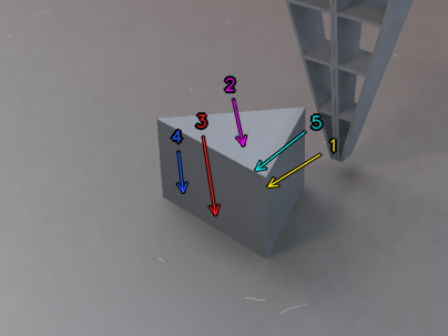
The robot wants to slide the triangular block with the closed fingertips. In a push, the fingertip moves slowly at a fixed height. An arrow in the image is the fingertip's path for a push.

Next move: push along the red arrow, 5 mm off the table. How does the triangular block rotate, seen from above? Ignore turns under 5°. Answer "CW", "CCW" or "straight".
CCW
